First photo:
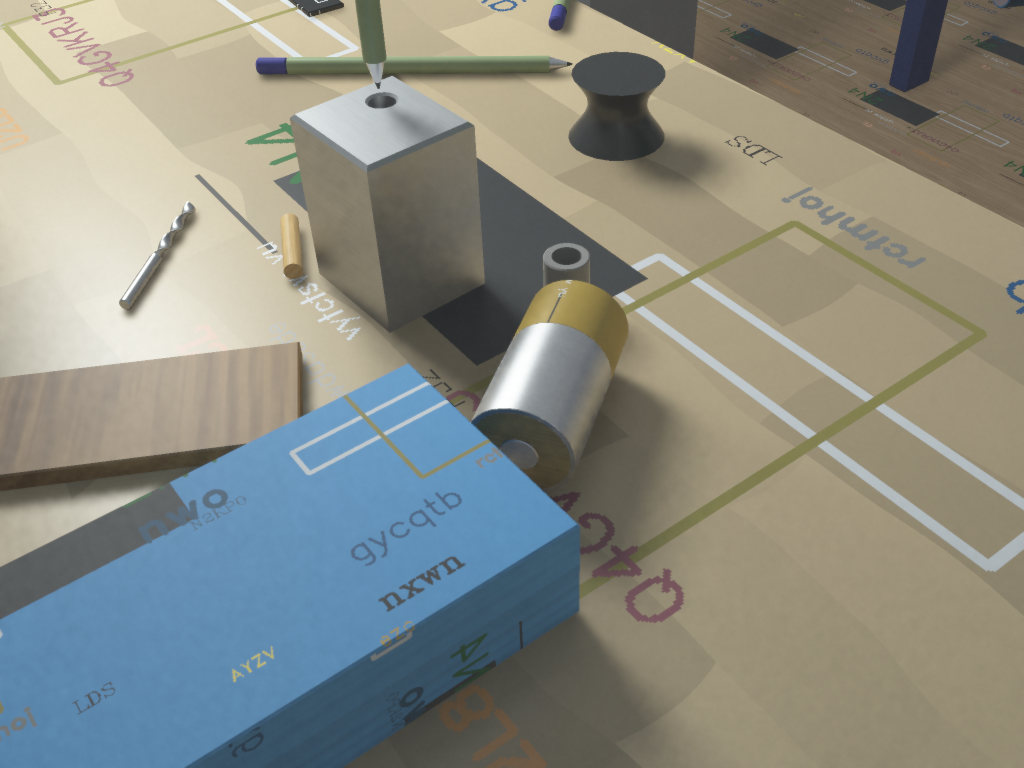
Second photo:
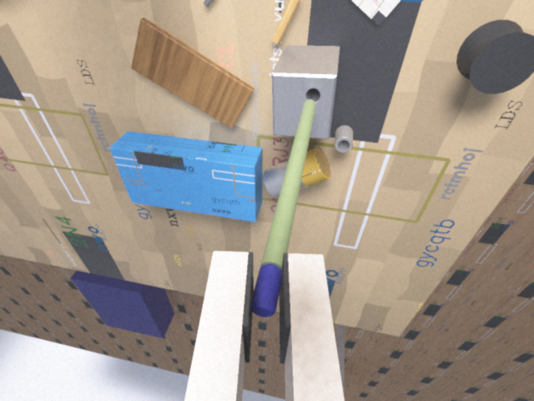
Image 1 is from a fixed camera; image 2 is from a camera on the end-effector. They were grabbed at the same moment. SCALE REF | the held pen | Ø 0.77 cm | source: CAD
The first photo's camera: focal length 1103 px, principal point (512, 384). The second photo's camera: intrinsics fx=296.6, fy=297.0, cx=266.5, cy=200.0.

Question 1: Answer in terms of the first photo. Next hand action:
It's lined up and straight, so slide it straight in.
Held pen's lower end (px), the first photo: (378, 88)
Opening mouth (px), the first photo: (381, 100)
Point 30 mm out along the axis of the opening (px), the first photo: (370, 13)
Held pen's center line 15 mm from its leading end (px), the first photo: (373, 45)
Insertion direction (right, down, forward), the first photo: [0.04, 0.74, 0.68]
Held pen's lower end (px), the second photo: (311, 98)
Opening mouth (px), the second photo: (313, 95)
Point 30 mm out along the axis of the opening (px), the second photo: (308, 116)
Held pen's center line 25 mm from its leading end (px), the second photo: (307, 115)
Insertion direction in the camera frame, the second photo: [0.20, -0.66, 0.72]
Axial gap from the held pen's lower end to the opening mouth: 4.5 mm
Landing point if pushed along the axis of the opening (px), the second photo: (312, 95)
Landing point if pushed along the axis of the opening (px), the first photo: (380, 101)
